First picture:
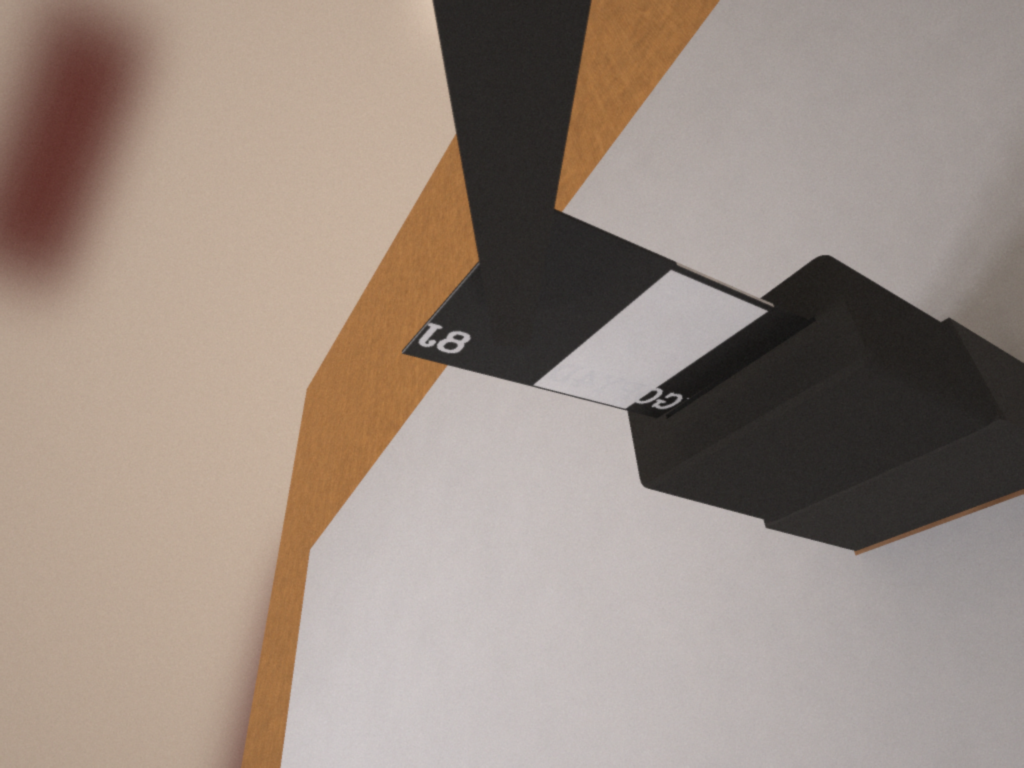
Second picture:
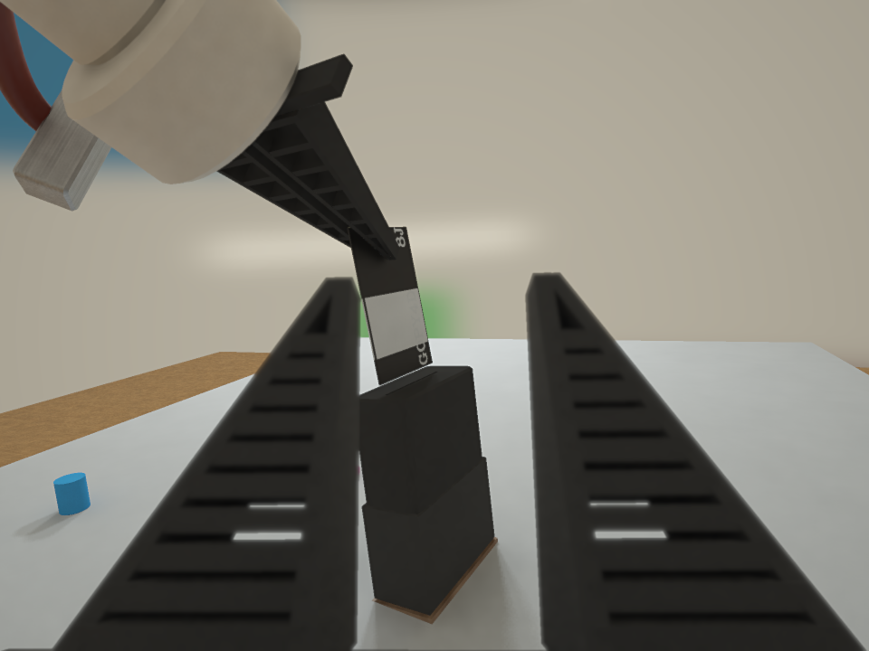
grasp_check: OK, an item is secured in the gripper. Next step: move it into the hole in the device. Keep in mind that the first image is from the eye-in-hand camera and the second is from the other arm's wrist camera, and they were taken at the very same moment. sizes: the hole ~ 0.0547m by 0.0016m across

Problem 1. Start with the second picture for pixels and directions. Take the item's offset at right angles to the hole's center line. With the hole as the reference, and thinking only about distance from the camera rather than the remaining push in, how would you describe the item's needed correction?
Closer to the camera
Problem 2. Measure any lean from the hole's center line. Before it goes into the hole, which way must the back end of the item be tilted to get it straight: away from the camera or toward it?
The back end must be tilted 2° toward the camera.
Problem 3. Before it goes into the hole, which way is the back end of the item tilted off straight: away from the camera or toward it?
The back end is tilted 2° away from the camera.
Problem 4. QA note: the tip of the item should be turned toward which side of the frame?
Left
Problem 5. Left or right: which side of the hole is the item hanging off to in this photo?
left
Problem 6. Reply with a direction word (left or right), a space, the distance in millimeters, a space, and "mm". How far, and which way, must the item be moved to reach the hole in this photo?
right 2.9 mm
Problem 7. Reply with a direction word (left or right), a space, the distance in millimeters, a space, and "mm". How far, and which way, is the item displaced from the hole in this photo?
left 2.9 mm
